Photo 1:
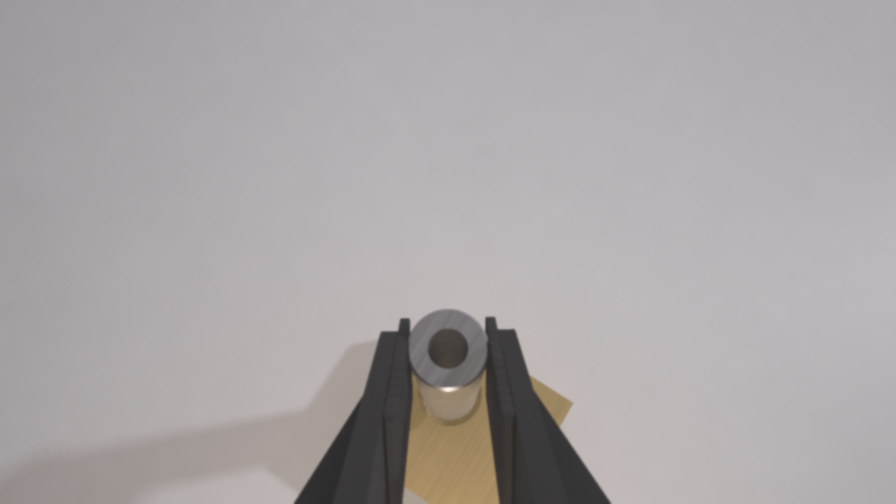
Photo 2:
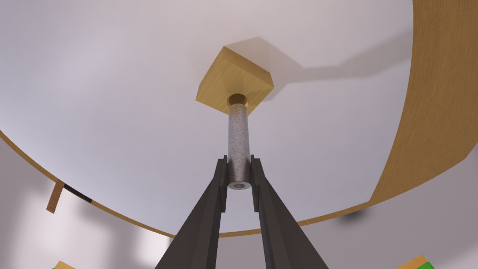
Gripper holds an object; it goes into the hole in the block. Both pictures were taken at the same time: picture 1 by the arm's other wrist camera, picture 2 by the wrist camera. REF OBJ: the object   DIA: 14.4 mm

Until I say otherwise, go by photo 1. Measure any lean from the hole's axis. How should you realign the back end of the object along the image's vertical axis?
Tilt it down

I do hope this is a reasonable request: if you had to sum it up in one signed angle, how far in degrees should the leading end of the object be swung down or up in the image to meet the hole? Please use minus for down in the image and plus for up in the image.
+4.6°

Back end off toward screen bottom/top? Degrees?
Toward screen top, 4.6°
